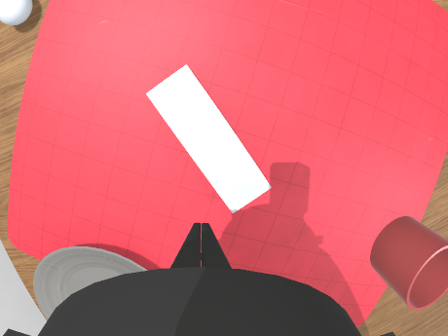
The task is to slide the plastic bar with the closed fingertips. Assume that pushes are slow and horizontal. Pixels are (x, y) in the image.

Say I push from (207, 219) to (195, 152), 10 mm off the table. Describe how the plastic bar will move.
It slides along with almost no turn.
